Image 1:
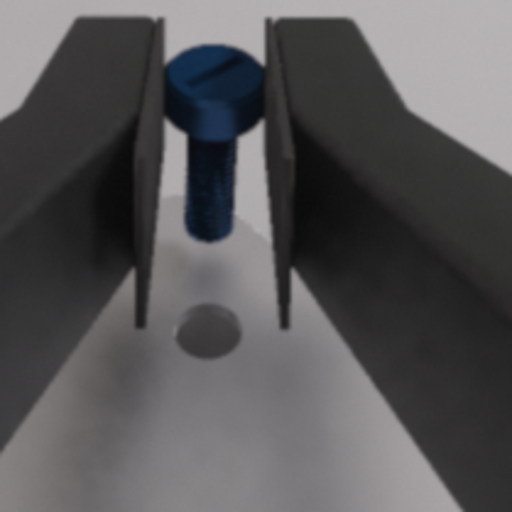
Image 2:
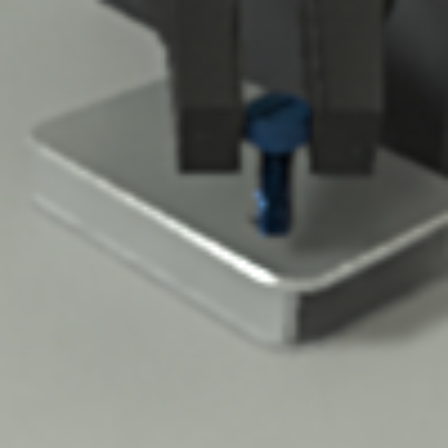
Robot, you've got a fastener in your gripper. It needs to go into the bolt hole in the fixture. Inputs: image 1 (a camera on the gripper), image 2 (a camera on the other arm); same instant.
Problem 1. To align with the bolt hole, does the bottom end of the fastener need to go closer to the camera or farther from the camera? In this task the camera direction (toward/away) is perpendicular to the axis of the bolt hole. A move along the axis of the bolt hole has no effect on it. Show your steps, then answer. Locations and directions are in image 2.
Image 2: tip at [274, 229], bolt hole at [269, 217]
Image 1: tip at [208, 226], bolt hole at [208, 330]
Let g be the gap along the axis, d the offset away from image 2's camera, and s the offset to the right in image 2
s ≈ 1.0 mm
In image 2 it looks -2.0 mm out along the axis: 0.87 g + 0.5 d = -2.0
In image 1 it looks 11.6 mm out along the axis: 0.63 g - 0.78 d + 0.07 s = 11.6
Solving: g = 4.2 mm, d = -11.4 mm
So: farther
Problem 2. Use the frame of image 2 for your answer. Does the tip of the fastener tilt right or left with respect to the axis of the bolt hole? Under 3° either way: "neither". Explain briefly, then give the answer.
Tip at [274, 229]
20 mm back along its center line: [277, 123]
If it were straight, that would be at [280, 121]
The difference has a component of 3.2 px left
At about 6.29 px/mm, that's 3.2 / 6.29 = 0.5 mm
Its top leans asin(0.5 / 20) = 1° that way, so its tip points right
So: neither
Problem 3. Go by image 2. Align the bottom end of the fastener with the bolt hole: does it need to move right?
no
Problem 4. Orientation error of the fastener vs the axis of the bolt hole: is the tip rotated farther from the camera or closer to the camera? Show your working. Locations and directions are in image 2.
If it were straight, the fastener would be seen about 60° from end-on
It's seen about 57° from end-on
Its top leans 60 - 57 = 3° closer to the camera, so its tip points farther from the camera
So: farther
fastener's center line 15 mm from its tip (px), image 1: [212, 127]
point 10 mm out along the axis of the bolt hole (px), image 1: [208, 268]
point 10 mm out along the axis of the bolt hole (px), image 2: [272, 166]
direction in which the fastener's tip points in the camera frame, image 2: [-0.02, 0.82, 0.58]
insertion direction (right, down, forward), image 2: [-0.04, 0.84, 0.55]
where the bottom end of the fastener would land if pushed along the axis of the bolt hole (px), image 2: [273, 251]
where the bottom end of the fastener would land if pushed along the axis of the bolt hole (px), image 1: [208, 251]
